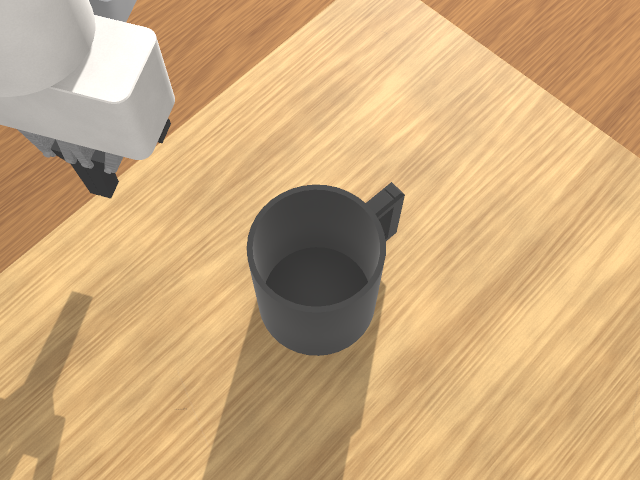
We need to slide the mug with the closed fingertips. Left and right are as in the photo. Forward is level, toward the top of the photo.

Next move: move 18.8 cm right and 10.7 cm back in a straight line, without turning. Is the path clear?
No
